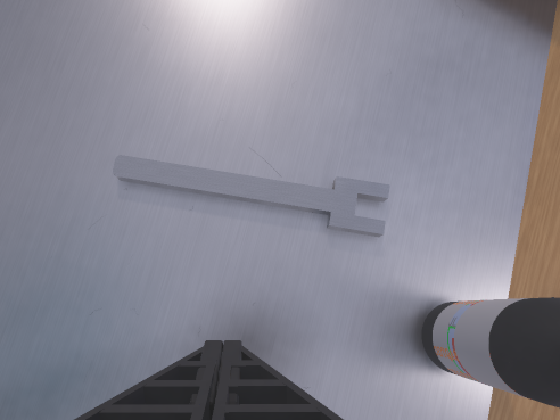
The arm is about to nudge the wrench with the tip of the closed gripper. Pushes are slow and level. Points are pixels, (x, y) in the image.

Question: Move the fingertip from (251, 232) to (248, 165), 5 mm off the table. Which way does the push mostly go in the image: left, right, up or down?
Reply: up

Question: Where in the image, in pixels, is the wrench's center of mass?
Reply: (260, 190)

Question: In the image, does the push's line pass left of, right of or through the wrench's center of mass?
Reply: Left of it

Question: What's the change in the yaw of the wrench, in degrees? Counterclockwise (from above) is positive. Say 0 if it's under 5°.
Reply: -12
